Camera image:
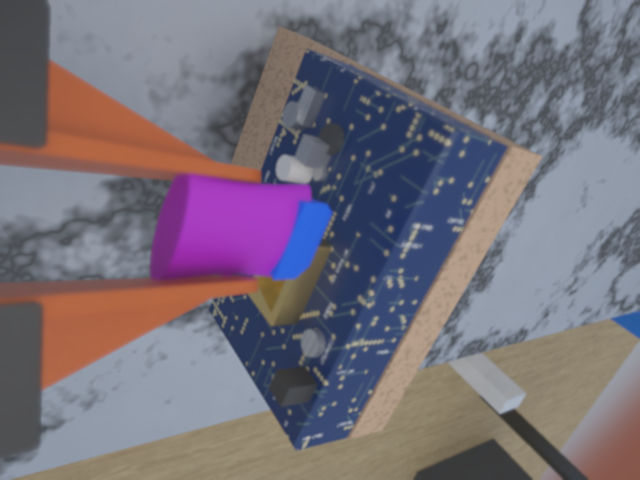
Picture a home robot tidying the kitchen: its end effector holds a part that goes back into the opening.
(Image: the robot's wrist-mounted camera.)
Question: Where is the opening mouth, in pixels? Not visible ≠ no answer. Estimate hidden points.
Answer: (275, 270)
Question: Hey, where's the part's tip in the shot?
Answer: (311, 232)
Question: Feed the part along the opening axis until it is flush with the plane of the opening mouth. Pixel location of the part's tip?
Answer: (331, 234)
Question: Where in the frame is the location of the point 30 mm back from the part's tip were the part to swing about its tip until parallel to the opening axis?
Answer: (173, 219)
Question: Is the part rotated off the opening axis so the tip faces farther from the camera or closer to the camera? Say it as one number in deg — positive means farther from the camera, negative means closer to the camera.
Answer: 5
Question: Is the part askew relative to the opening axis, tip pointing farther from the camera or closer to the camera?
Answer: farther
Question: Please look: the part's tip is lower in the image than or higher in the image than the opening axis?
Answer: higher
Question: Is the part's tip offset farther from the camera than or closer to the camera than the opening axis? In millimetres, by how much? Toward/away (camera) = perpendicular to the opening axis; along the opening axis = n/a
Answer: closer, 20 mm
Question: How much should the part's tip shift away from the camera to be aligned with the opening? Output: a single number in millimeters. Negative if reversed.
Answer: 20
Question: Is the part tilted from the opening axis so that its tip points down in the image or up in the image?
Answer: up
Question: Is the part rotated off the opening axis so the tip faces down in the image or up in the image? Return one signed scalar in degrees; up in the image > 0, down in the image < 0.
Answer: 3
